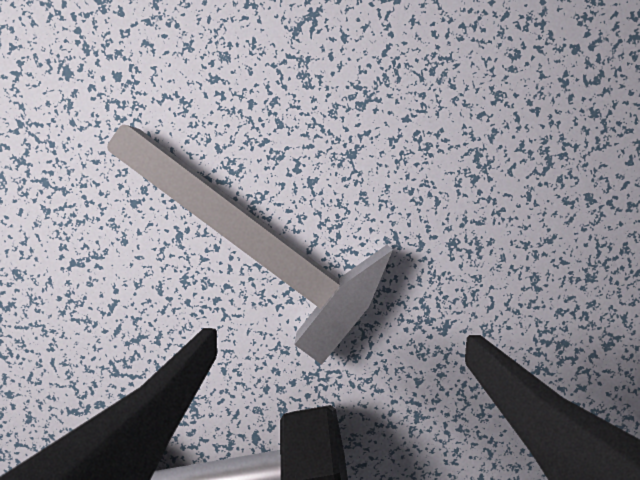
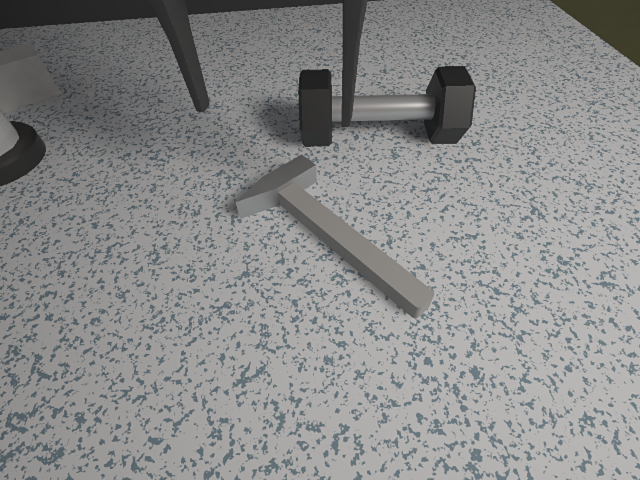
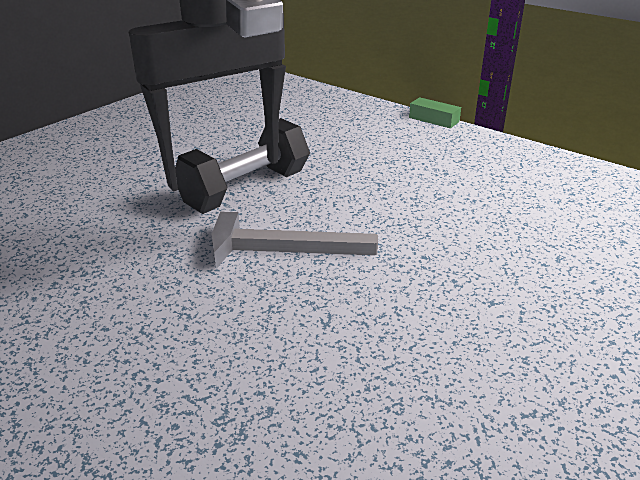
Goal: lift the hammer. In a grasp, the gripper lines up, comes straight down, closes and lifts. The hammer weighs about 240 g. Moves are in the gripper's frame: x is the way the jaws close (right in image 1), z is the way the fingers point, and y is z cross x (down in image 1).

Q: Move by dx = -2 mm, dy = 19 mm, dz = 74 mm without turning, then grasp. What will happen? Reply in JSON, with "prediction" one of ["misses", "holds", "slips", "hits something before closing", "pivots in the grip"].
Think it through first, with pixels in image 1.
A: Open fingertips: [246, 323] and [416, 328]
Their height above the table: 12 mm
Way in: clear.
The fingers overlap it by 8 mm from their tips.
Width at the pads: 33 mm
Once gripped, the pads press on it head-on.
Weight: about 240 g
Center of mass: [327, 298], 17 mm horizontally from the middle of where it's gripped
The pads can hold that.
Answer: {"prediction": "holds"}
